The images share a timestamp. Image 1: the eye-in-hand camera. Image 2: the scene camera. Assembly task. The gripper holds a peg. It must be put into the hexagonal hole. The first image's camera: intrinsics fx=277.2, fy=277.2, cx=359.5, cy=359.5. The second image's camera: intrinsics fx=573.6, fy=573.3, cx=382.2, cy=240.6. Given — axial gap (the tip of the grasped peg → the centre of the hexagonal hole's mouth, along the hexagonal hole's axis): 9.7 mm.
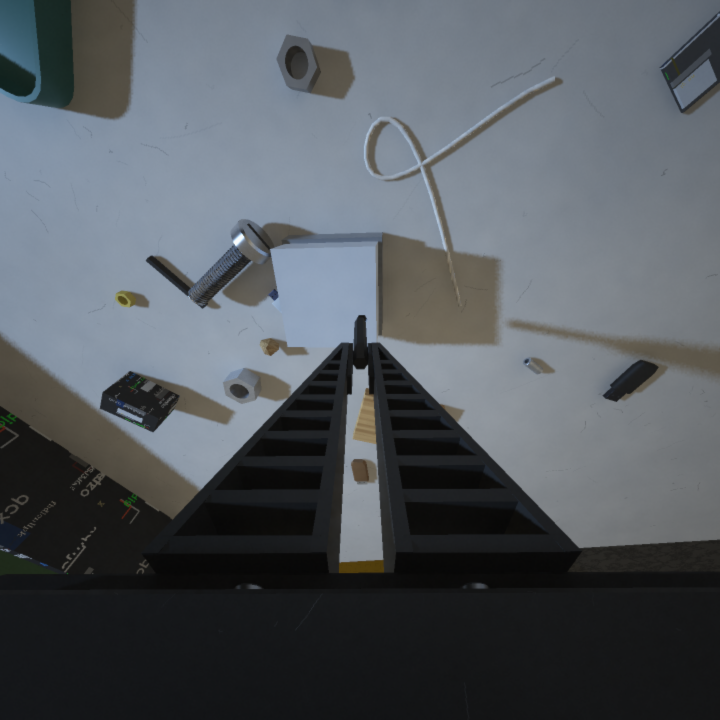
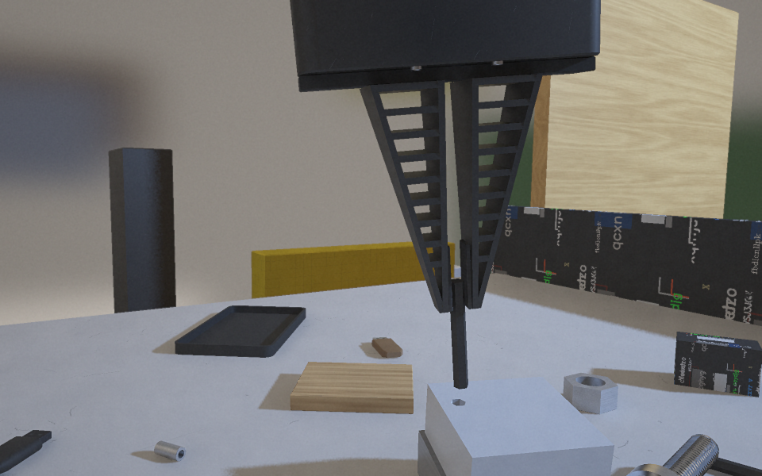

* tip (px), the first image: [360, 322]
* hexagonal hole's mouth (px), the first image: [361, 319]
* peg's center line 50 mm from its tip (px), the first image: [360, 360]
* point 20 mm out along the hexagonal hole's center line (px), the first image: [358, 330]
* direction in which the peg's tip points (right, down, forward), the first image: [0.00, -0.49, 0.87]
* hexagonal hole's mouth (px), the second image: [458, 402]
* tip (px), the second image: [461, 385]
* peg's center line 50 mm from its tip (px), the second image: [456, 287]
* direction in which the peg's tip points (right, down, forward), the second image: [0.07, 0.97, 0.23]
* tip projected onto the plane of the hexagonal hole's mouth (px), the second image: [459, 404]
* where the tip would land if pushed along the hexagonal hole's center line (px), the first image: [361, 317]
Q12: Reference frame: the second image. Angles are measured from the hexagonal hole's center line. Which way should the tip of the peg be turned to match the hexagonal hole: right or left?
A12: Left
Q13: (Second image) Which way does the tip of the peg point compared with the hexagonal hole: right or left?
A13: Right
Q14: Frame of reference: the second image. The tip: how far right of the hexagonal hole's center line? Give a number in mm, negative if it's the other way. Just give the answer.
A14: +1
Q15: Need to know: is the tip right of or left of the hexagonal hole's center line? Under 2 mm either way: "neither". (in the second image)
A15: neither
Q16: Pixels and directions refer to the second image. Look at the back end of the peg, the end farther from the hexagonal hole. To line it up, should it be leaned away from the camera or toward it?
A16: Away
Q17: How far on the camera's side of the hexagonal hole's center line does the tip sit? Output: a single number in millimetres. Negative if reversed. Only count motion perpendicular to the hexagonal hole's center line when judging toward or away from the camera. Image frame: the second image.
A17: +2
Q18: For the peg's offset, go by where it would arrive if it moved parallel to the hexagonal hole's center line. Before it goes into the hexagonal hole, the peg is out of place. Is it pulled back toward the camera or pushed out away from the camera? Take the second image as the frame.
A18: Pulled back
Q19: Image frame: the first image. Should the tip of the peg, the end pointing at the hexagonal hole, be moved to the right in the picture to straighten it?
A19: Yes
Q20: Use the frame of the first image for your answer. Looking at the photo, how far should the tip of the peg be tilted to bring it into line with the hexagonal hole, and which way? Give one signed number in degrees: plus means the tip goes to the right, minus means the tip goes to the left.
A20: 6°
